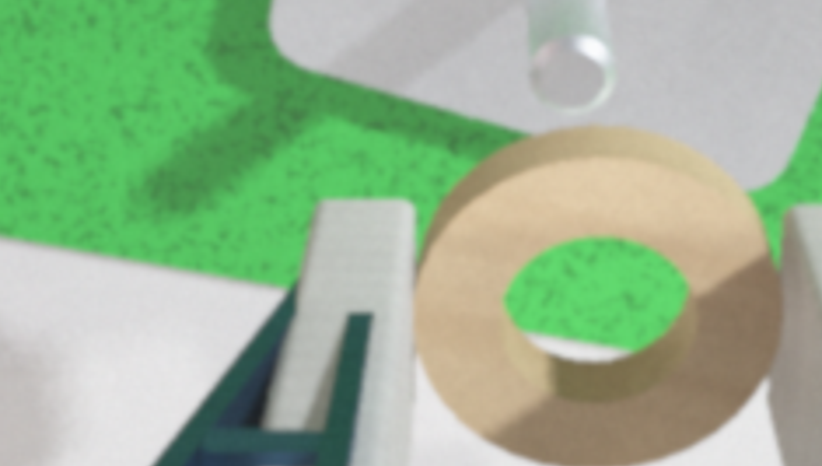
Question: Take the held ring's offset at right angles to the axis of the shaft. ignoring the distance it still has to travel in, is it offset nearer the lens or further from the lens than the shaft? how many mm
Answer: further from the lens, 2 mm
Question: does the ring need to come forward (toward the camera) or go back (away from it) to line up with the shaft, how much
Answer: forward, 2 mm
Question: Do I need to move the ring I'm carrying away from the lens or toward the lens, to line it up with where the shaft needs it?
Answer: I need to move it toward the lens.
